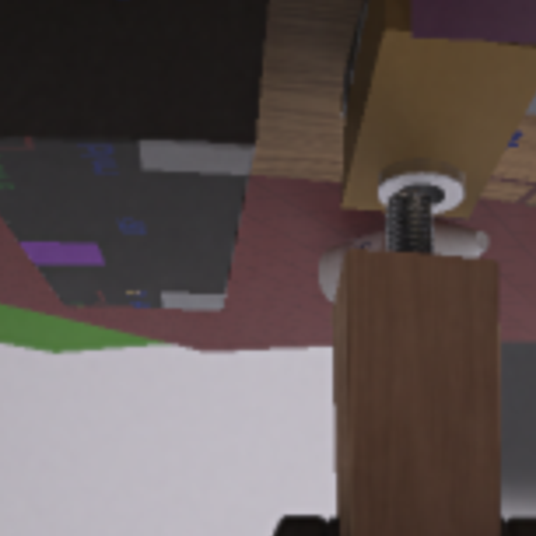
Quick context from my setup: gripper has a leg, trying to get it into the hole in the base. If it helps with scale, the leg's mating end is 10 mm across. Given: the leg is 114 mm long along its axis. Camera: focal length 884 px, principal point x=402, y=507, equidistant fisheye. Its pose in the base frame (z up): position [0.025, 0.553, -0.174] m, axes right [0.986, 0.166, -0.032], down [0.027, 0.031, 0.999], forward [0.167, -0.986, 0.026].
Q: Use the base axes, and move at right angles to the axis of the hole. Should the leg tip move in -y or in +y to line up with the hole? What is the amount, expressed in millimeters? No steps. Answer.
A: 4 mm -y
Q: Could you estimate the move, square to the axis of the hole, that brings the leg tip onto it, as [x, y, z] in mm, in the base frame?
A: [3.5, -4.4, 0.8]
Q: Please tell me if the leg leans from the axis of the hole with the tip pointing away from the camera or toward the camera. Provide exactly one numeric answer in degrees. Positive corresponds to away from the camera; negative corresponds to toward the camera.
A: 4
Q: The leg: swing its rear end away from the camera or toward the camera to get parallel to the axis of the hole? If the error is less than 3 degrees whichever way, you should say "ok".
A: away
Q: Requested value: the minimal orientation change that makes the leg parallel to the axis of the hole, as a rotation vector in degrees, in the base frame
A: [5, 0, 0]
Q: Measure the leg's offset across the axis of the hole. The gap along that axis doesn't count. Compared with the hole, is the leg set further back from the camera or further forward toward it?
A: Further forward
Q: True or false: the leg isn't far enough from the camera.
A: True
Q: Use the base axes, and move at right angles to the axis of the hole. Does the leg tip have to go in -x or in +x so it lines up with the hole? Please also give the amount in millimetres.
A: 3 mm +x
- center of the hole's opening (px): x=421, y=195
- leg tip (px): x=409, y=201
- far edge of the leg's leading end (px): x=409, y=213
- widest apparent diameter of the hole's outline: 49 px
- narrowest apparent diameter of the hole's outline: 23 px
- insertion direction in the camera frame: [0.00, -0.99, 0.15]
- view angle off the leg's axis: 57 degrees
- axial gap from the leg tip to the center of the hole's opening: 4 mm
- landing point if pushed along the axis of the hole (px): x=409, y=184
